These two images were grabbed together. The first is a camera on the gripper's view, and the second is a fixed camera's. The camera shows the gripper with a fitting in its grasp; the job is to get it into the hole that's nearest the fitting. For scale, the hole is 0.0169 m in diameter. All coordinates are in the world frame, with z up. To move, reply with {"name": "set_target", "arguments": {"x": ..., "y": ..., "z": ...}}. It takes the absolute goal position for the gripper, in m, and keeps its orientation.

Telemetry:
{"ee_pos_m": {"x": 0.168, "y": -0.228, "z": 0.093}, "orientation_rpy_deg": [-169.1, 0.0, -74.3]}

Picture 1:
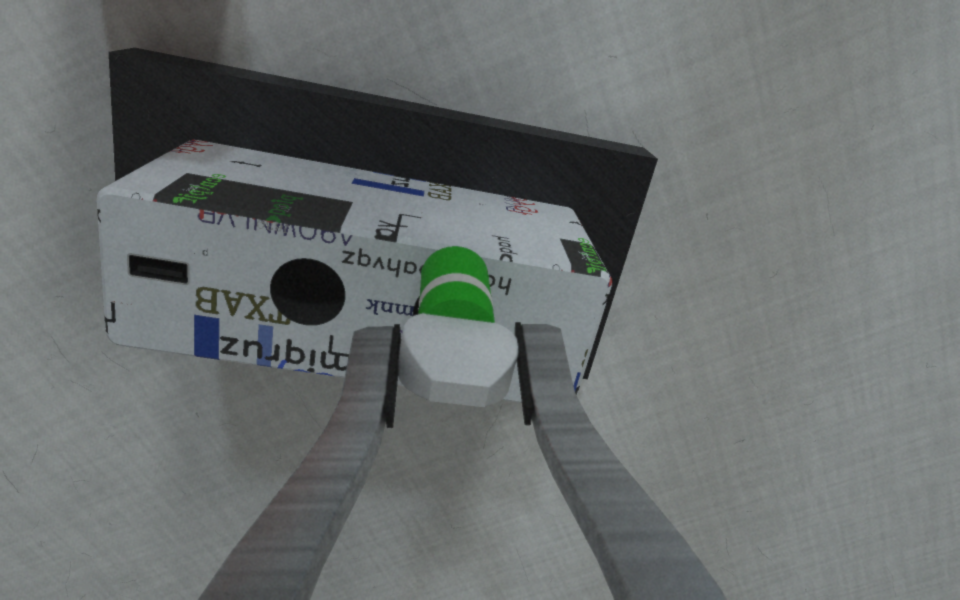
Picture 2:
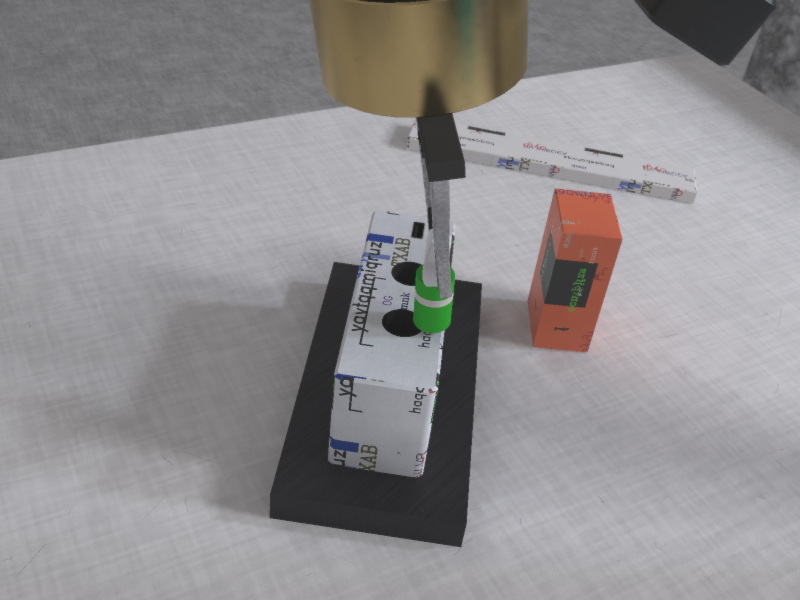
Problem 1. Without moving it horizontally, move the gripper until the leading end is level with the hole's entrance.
{"name": "set_target", "arguments": {"x": 0.168, "y": -0.228, "z": 0.091}}

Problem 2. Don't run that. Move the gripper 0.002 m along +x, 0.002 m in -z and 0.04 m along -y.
{"name": "set_target", "arguments": {"x": 0.170, "y": -0.268, "z": 0.091}}
